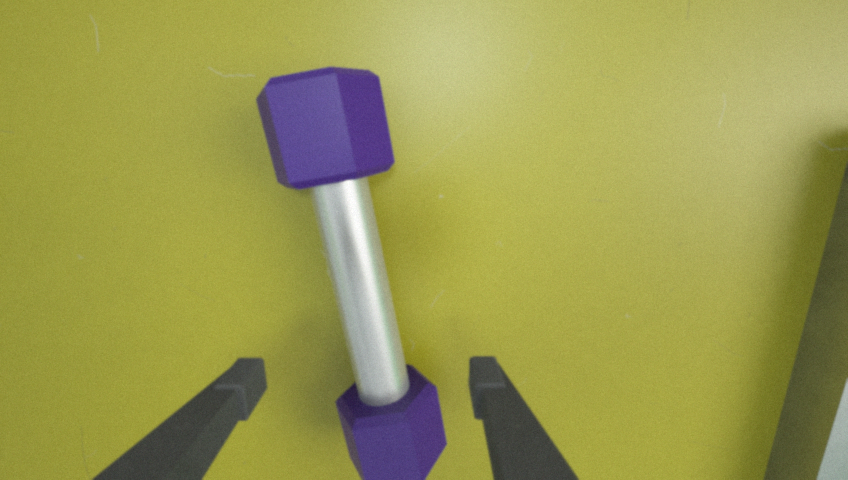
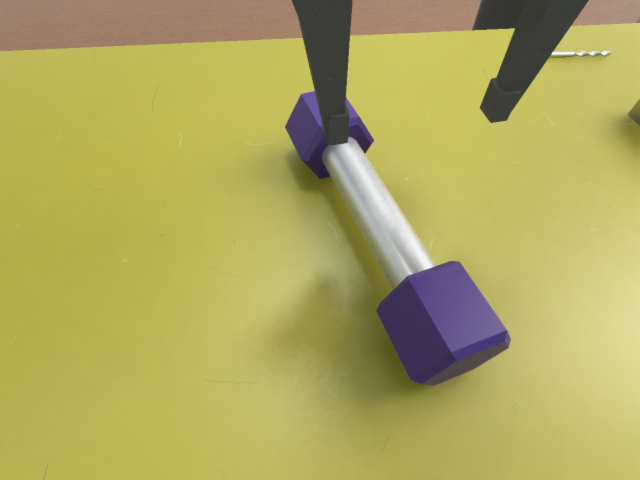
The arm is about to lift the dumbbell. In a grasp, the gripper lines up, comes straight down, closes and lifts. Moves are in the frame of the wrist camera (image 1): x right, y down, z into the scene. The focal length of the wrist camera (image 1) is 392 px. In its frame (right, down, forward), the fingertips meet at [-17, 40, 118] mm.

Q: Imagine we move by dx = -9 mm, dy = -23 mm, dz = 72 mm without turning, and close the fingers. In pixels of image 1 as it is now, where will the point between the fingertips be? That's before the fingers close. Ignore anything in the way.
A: [370, 276]

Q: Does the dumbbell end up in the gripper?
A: Yes
